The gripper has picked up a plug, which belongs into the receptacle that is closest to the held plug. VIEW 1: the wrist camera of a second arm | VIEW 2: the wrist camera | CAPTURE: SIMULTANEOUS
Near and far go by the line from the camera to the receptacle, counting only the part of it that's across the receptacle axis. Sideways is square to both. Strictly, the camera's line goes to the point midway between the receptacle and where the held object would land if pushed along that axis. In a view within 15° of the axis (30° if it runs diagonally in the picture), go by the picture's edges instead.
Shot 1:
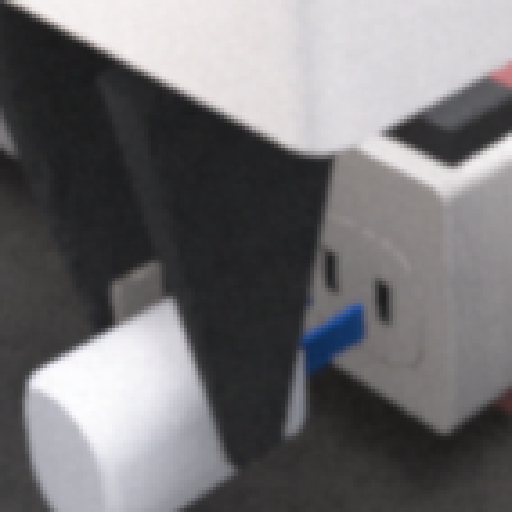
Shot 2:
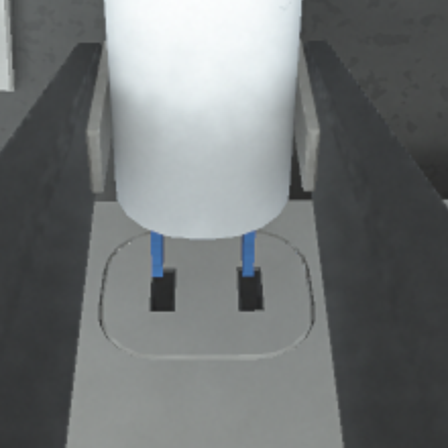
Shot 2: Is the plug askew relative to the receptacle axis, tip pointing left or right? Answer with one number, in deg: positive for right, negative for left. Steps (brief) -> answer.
Tip at x=202, y=261
30 mm back along its center line: x=202, y=87
If it were straight, that would be at x=202, y=87
The difference has a component of 0.9 px right
At about 7.93 px/mm, that's 0.9 / 7.93 = 0.1 mm
Its tail end leans asin(0.1 / 30) = 0° that way
Answer: 0
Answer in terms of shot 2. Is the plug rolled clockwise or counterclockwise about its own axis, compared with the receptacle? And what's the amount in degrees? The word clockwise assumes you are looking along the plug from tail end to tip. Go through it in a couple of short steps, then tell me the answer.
Across its tip, its midline runs from x=153, y=262 to x=252, y=261
Matched to the receptacle, that would run from x=153, y=262 to x=252, y=261
So it's rolled about 0°
Answer: 0°
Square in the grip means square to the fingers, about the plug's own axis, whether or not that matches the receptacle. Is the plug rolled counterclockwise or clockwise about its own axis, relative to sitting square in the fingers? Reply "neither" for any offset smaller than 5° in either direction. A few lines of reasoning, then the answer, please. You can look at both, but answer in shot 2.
Across its tip, its midline runs from x=153, y=262 to x=252, y=261
Square in the fingers, that would run from x=153, y=262 to x=252, y=261
So it's rolled about 0°
Answer: neither
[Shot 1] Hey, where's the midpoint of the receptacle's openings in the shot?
x=356, y=286
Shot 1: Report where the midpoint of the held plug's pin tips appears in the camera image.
x=336, y=302
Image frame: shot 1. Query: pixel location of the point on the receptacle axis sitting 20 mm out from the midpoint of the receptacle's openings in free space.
x=266, y=341
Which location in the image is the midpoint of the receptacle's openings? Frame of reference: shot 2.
x=206, y=288
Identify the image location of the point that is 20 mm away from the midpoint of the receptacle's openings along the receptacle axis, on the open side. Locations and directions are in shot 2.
x=206, y=181
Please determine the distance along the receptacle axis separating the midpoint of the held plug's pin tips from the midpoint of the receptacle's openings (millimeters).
5.1 mm
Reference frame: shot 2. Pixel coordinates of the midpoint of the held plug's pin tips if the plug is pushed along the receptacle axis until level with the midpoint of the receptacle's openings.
x=202, y=287
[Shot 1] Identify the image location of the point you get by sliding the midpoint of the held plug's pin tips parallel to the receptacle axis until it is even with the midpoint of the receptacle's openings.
x=358, y=288
